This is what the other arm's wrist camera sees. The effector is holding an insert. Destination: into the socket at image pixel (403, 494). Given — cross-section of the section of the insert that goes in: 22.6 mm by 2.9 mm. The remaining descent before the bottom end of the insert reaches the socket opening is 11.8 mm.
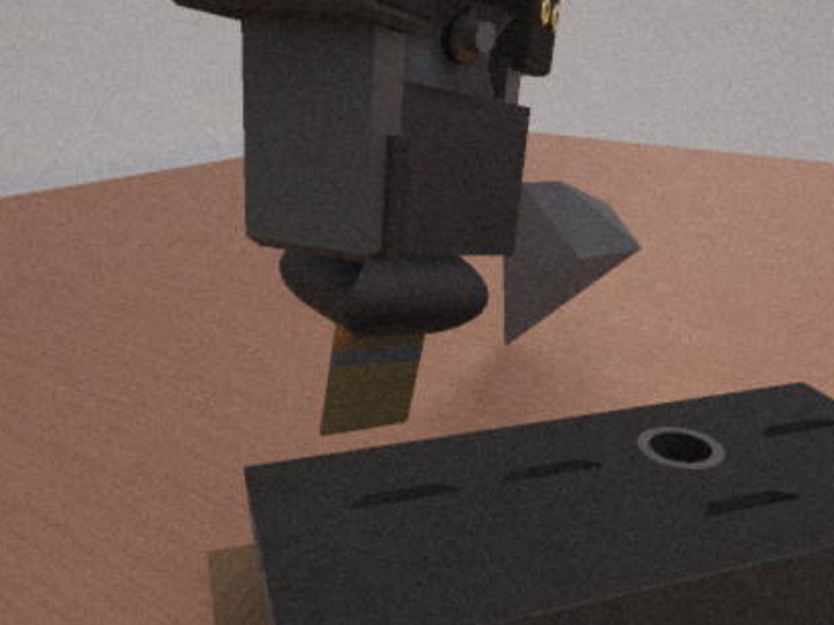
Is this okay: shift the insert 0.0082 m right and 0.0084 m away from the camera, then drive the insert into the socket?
No. That move goes the wrong way. Swing the insert's rear end 11° left and 3° toward the camera, pivoting on its leading end. Roll it 22° clockwise, as seen from its rear end. Shift the insert 0.0082 m right and 0.0084 m toward the camera. Then guide it straight in.

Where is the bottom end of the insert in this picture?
[361, 426]

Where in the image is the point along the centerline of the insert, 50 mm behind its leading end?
[405, 176]

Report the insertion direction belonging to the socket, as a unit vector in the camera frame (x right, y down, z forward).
[-0.01, 0.86, 0.51]

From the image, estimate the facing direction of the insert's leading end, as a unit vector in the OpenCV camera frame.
[-0.20, 0.87, 0.44]

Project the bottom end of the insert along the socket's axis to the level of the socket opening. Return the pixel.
[363, 474]

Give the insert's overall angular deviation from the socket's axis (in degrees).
11°
